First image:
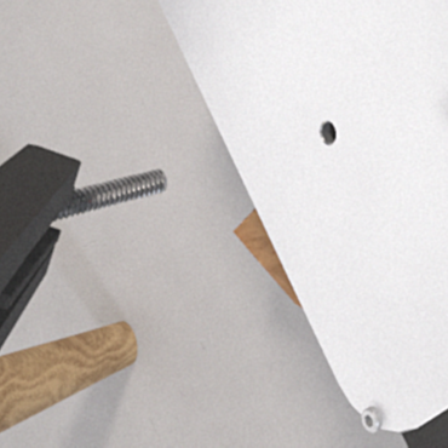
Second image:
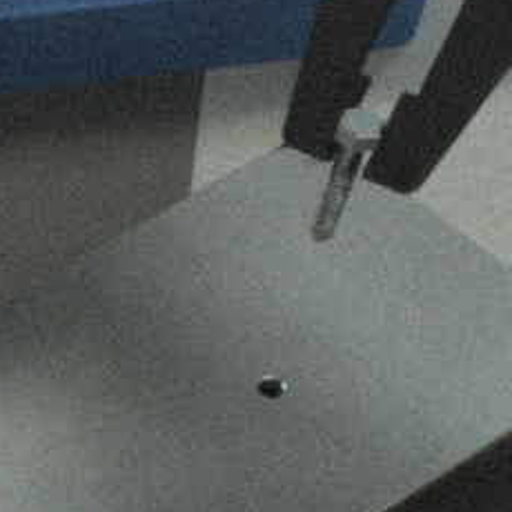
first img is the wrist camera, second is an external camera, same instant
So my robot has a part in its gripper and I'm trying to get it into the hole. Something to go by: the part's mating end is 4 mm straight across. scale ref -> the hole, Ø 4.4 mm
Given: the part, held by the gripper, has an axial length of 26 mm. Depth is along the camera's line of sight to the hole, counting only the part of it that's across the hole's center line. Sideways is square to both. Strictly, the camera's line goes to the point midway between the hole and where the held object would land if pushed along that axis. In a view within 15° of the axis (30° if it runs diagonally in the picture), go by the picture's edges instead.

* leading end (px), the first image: (161,180)
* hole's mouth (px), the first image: (327,132)
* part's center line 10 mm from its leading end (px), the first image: (97,196)
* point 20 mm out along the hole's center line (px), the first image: (240,153)
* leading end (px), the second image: (320,234)
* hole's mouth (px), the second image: (270,387)
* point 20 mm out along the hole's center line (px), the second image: (294,307)
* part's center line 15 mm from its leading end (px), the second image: (344,171)
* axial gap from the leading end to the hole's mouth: 35.9 mm
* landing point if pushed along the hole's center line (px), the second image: (276,381)
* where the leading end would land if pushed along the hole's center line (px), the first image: (332,138)
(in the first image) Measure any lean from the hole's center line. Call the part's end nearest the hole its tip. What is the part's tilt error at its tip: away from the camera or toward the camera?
The tip is off by 4.3° toward the camera.
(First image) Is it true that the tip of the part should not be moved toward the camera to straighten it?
Yes
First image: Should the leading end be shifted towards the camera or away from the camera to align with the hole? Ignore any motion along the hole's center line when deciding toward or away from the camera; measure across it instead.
away
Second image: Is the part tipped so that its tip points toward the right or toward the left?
Its tip points toward the left.
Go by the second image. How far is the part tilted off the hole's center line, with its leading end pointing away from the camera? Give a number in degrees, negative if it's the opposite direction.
3.5
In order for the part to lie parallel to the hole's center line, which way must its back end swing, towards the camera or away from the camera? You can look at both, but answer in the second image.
away
